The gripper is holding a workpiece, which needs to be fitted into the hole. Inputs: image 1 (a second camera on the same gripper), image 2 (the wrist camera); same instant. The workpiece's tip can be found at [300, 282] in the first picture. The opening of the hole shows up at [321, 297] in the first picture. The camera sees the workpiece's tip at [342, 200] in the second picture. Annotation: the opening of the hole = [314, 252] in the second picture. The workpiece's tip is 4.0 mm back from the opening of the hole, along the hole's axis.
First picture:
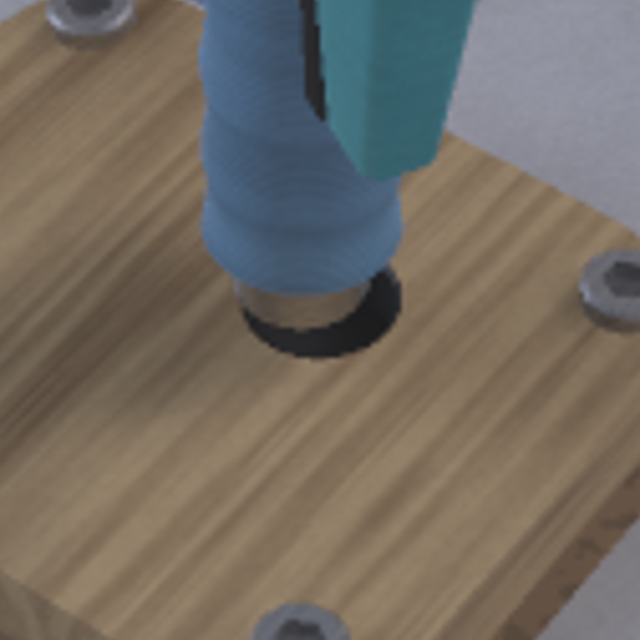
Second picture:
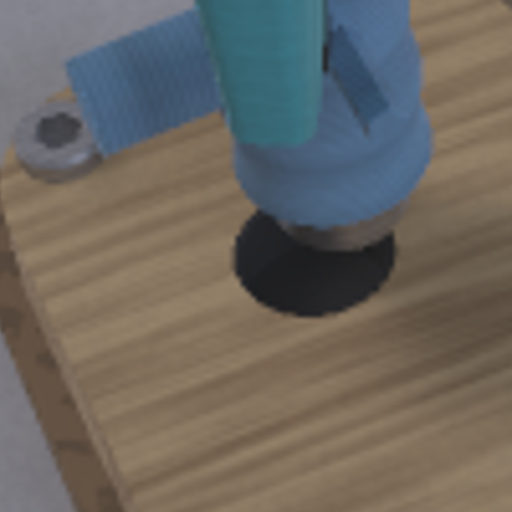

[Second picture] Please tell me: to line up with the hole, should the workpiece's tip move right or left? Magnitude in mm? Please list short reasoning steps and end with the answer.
Tip at [342, 200], hole at [314, 252]
Gap along the axis ≈ 4.0 mm
Pushed straight in, it lands at [346, 237]
Its miss has a component of 33.5 px right
Scale that way ≈ 15.39 px/mm
Offset = 33.5 / 15.39 = 2.2 mm
Answer: 2.2 mm left
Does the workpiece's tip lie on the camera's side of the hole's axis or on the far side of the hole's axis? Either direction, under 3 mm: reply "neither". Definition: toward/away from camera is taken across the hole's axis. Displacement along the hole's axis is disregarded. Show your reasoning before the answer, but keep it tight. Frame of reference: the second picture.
The second picture: tip at [342, 200], hole at [314, 252]
The first picture: tip at [300, 282], hole at [321, 297]
Let g be the gap along the axis, d the offset away from the second picture's camera, and s the offset to the right in the second picture
s ≈ 2.2 mm
In the second picture it looks 3.2 mm out along the axis: 0.62 g + 0.79 d - 0.01 s = 3.2
In the first picture it looks 1.0 mm out along the axis: 0.64 g - 0.64 d - 0.43 s = 1.0
Solving: g = 4.0 mm, d = 0.9 mm
Answer: neither
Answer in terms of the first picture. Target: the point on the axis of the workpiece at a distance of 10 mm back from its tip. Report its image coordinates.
[303, 172]
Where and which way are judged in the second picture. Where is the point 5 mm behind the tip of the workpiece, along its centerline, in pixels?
[333, 152]
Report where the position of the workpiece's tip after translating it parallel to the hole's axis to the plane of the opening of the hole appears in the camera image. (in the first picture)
[301, 320]
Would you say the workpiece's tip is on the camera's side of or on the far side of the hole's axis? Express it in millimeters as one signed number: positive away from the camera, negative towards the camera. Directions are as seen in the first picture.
-2.0
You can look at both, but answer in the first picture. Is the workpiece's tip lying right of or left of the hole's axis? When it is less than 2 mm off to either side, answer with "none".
none
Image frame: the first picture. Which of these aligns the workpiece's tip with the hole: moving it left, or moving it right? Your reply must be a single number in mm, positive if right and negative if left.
1.3
